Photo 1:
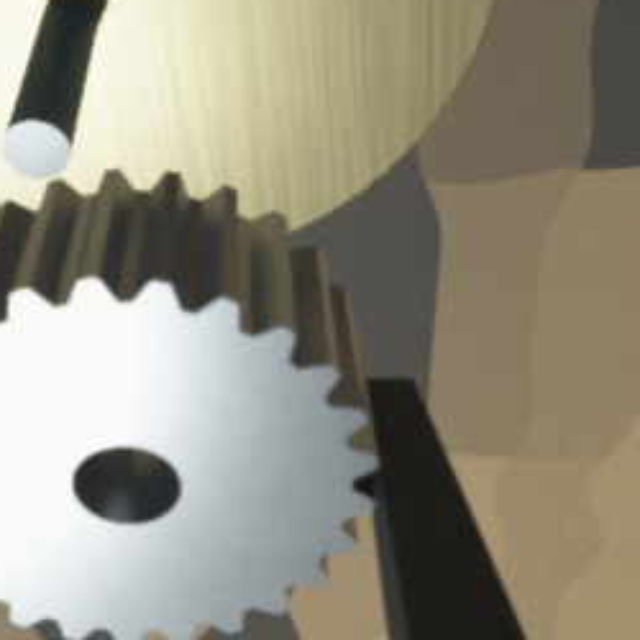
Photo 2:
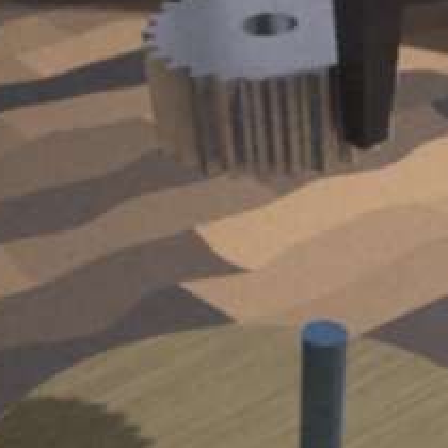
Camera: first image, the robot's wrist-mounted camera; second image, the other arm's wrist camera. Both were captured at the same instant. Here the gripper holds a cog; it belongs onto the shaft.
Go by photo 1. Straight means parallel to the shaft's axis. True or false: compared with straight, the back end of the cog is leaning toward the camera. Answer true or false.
true
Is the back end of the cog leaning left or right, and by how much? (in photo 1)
Left, 2°
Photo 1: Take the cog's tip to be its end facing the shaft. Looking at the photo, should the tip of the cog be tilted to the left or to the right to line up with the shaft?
To the left.
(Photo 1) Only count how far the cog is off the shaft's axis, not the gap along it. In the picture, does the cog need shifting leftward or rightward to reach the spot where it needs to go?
It needs shifting leftward.
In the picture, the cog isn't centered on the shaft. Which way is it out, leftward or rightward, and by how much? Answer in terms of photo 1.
Rightward, 13.6 mm
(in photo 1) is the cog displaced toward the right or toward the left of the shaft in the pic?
toward the right
